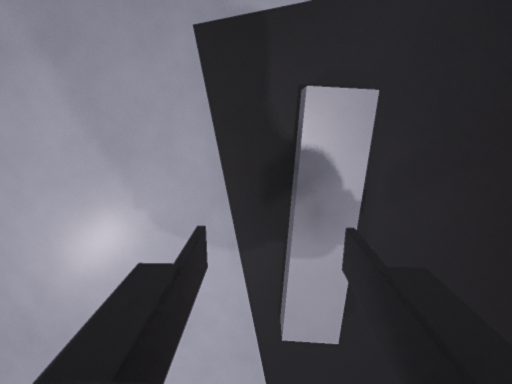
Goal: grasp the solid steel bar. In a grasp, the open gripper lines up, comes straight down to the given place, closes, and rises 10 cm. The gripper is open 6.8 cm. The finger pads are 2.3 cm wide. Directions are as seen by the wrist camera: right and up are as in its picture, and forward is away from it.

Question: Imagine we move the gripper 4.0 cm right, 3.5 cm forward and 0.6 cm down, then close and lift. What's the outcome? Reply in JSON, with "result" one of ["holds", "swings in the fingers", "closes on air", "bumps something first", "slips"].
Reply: {"result": "holds"}

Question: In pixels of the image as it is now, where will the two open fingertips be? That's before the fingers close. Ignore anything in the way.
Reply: (280, 244) and (389, 246)

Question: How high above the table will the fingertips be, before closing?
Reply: 0.8 cm

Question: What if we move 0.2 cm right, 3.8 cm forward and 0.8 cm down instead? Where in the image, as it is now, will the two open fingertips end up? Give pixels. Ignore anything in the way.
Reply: (221, 247) and (327, 248)

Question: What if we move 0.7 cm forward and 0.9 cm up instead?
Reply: (209, 226) and (338, 227)

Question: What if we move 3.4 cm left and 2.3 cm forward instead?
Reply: (156, 238) and (272, 240)
